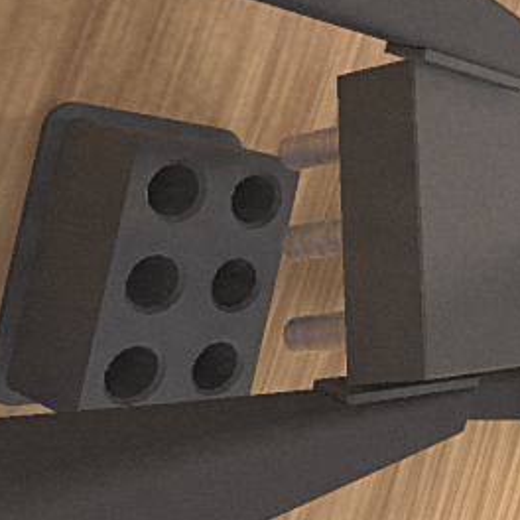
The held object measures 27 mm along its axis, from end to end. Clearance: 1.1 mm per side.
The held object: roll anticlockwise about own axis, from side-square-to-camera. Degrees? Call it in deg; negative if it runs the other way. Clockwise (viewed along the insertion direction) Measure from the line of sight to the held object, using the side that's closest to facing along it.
-9
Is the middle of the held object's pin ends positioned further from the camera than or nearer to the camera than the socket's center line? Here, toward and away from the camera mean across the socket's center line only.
Further
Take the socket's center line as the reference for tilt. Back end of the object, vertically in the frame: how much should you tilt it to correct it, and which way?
18°, down
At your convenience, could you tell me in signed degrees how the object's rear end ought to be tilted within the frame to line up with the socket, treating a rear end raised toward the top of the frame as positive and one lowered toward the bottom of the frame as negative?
-18°
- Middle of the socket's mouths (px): (198, 283)
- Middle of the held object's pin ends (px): (330, 244)
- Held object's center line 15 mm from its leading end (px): (416, 231)
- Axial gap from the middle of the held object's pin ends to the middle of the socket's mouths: 12.6 mm
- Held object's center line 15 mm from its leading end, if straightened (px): (412, 269)
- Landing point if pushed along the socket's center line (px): (268, 225)
